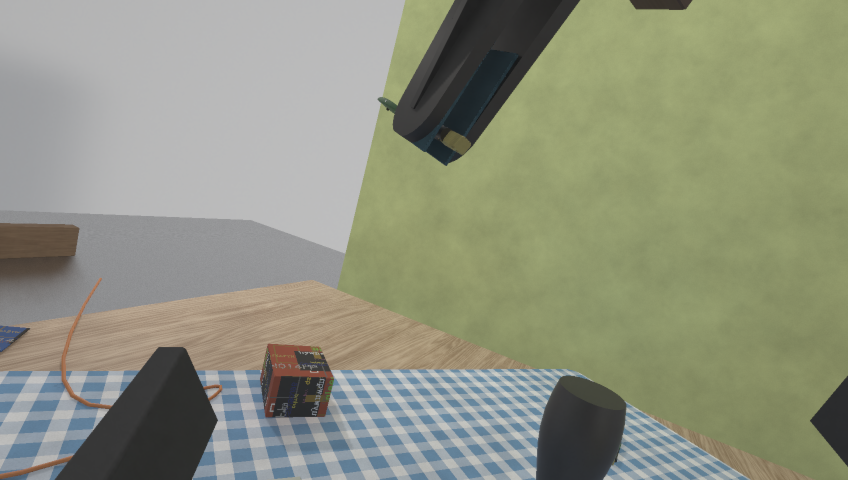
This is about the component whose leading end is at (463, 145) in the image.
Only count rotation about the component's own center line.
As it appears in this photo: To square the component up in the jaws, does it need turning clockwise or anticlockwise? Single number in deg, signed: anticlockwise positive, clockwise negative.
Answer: +7

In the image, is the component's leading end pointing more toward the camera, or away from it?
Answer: toward

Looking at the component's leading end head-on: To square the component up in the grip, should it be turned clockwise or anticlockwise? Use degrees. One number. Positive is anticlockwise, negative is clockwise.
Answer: +7

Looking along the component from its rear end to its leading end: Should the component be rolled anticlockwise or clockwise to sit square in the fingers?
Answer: clockwise
